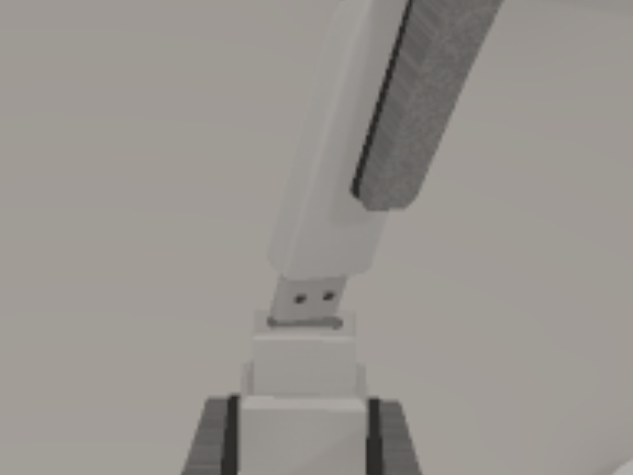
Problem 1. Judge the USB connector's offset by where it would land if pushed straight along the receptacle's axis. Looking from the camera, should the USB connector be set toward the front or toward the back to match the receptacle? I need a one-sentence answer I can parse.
It should be set toward the back.
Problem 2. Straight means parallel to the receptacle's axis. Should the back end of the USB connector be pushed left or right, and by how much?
Left, 13°
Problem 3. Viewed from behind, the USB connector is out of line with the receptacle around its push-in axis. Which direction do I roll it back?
Clockwise
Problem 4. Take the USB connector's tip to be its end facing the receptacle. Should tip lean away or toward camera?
toward
